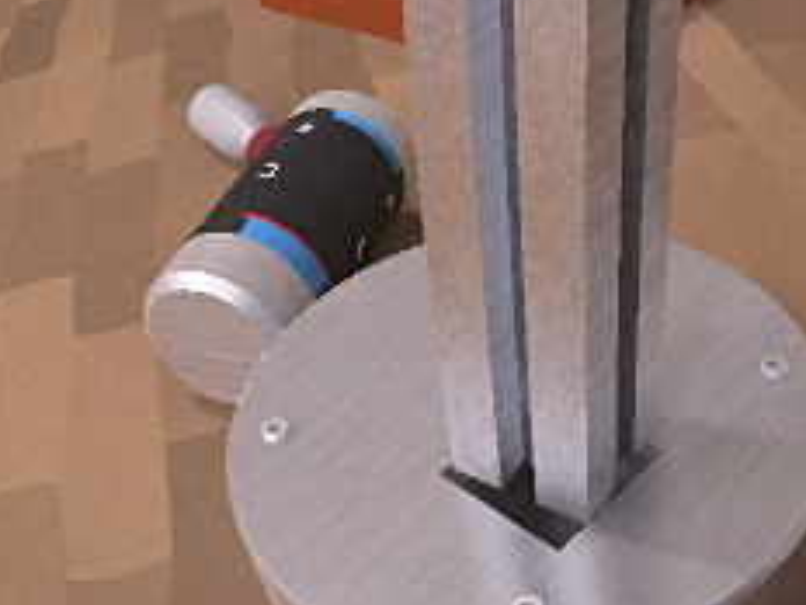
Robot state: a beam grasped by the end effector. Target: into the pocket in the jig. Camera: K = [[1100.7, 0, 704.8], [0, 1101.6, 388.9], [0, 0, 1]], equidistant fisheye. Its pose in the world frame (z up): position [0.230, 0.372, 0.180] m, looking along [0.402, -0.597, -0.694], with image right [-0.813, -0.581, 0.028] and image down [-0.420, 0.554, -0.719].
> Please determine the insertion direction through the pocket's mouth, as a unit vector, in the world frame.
[0.00, 0.00, -1.00]
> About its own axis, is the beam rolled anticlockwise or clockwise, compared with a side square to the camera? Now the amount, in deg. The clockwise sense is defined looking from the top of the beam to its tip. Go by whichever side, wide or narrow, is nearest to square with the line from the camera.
Clockwise, 31°
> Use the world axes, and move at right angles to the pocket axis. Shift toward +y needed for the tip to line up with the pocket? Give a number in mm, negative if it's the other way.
+2
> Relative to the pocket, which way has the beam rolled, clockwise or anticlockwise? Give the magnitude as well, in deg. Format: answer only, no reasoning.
Anticlockwise, 11°
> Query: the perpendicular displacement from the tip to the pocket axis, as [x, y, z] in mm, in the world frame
[-0.5, 2.0, 0.0]
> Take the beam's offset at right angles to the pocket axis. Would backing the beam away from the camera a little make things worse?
Yes
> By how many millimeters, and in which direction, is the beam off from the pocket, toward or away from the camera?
2 mm away from the camera
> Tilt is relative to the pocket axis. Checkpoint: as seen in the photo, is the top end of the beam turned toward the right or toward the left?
right
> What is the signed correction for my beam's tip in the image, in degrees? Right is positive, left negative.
2°
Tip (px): [557, 446]
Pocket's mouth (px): [550, 462]
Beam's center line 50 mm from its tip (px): [548, 110]
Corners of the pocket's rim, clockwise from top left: [438, 473], [543, 384], [663, 451], [559, 552]
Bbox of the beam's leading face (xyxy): [453, 376, 658, 525]
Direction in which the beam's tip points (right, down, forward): [-0.07, 0.73, 0.68]
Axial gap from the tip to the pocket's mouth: 1 mm
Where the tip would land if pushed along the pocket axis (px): [558, 451]
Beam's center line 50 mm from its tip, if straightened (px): [528, 113]
